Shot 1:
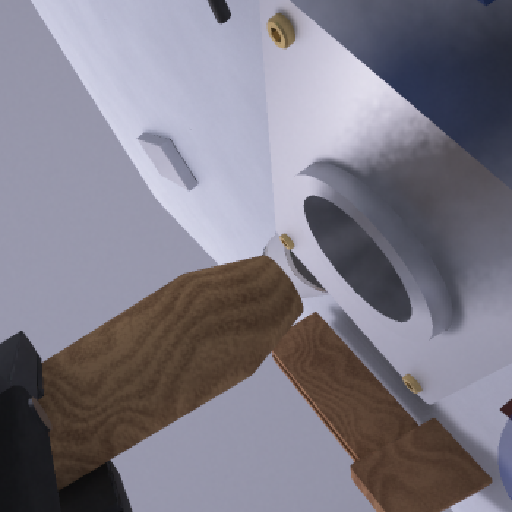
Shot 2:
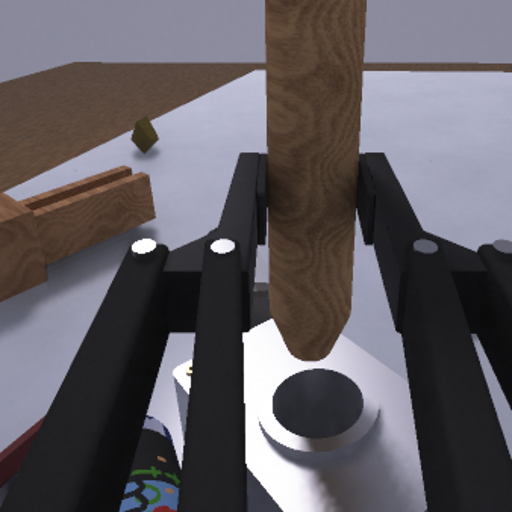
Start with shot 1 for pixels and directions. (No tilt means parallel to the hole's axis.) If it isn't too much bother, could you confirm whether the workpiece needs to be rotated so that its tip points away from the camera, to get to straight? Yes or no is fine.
No

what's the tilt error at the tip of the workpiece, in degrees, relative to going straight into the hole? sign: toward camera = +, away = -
-6.5°

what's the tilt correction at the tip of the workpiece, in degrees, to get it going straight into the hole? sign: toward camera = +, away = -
+6.5°

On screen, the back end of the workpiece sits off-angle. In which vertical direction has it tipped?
Up

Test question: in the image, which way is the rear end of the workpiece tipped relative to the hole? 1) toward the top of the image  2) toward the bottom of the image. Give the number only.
1

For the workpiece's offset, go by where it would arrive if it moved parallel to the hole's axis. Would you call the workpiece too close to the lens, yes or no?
No

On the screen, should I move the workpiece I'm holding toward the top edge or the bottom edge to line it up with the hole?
bottom
